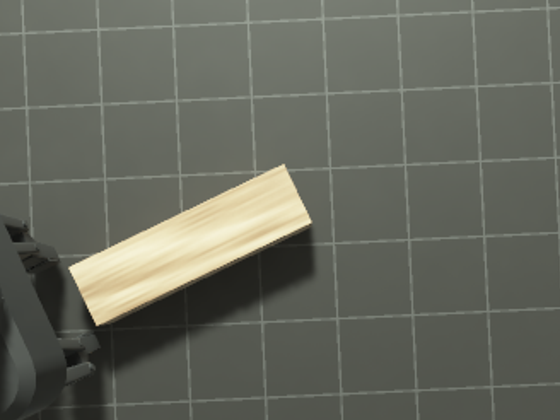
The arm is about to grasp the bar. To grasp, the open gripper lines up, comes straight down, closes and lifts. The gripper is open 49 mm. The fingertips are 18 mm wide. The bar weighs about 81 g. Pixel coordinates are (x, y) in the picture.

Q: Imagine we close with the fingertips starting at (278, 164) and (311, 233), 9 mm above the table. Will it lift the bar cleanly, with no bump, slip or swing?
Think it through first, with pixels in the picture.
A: Way in: clear.
The fingers overlap it by 14 mm from their tips.
Width at the pads: 39 mm
Once gripped, the pads press on it head-on.
Weight: about 81 g
Center of mass: (194, 246), 70 mm horizontally from the middle of where it's gripped
The pads can hold that.
Answer: Yes
